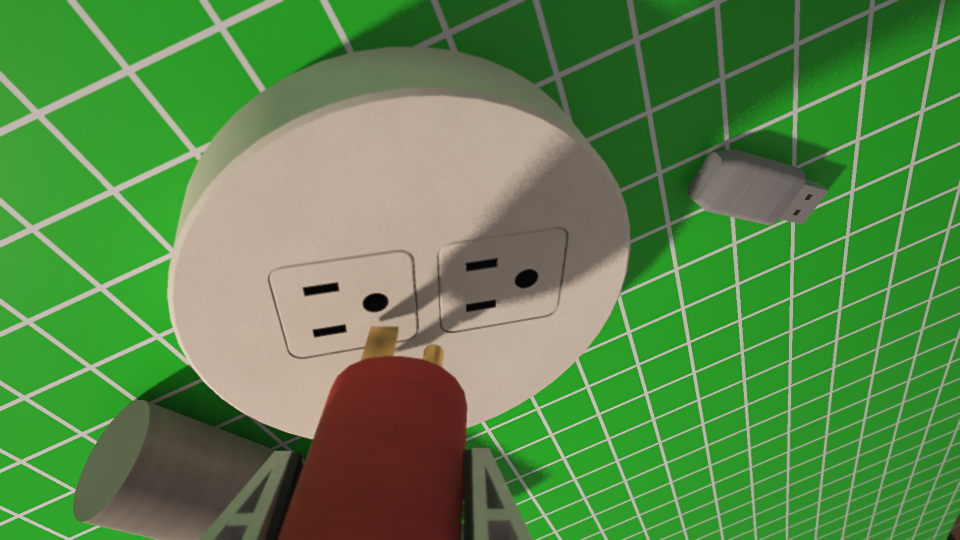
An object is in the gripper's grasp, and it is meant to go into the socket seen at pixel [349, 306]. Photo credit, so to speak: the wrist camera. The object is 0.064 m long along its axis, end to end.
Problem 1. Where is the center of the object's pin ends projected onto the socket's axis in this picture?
[350, 321]

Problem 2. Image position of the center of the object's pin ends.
[408, 350]

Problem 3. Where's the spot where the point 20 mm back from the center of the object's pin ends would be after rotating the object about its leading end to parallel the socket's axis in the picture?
[424, 420]

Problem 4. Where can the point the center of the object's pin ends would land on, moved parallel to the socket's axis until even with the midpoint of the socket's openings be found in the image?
[405, 337]

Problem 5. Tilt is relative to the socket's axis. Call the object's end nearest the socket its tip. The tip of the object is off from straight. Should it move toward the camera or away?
toward

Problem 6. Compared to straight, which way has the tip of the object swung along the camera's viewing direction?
Away from the camera

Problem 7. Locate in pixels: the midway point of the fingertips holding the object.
[383, 464]

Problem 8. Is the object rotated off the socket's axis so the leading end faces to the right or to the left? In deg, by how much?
15 deg right

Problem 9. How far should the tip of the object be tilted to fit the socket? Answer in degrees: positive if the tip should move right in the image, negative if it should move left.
-15°

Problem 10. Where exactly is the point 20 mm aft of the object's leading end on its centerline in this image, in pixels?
[397, 409]

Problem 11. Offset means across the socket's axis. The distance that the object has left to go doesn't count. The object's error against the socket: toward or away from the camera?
Away

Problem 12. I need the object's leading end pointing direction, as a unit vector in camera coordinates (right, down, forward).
[0.01, -0.48, 0.88]

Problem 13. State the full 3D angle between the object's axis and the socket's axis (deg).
19
